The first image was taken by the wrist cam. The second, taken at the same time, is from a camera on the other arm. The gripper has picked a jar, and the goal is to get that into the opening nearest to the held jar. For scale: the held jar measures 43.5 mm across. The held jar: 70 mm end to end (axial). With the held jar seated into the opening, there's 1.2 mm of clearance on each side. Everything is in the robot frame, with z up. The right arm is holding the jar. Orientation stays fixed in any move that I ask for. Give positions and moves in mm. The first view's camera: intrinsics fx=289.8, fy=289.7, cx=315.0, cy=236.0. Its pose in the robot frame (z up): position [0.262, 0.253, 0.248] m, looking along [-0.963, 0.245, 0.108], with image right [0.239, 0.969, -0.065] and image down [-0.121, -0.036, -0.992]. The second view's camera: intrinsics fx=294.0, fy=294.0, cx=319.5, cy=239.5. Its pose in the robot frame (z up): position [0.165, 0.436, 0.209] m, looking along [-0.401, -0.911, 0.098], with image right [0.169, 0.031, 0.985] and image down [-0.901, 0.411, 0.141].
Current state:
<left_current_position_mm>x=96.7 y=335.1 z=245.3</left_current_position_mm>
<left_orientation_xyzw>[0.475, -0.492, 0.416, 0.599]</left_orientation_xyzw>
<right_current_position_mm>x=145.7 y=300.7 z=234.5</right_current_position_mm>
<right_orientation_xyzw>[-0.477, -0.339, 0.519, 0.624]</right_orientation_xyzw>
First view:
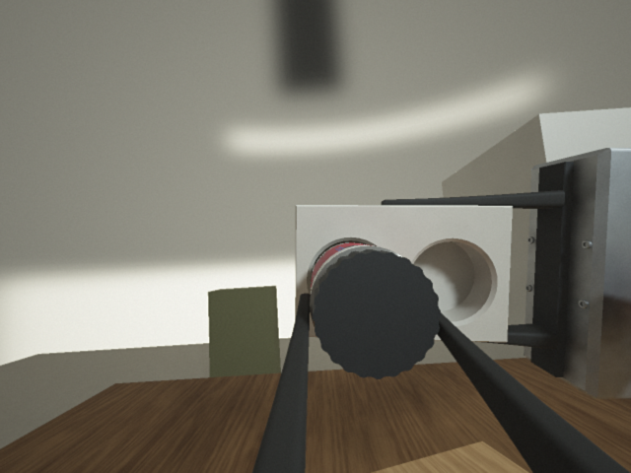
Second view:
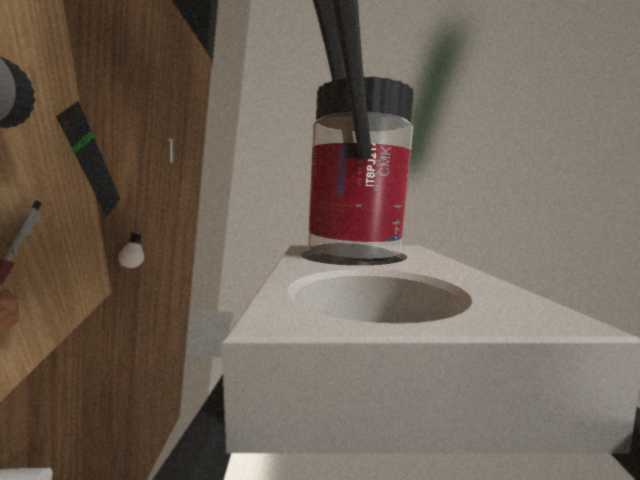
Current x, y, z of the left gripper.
x=96.7 y=335.1 z=245.3
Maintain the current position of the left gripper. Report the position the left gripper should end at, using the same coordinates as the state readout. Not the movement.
x=96.7 y=335.1 z=245.3
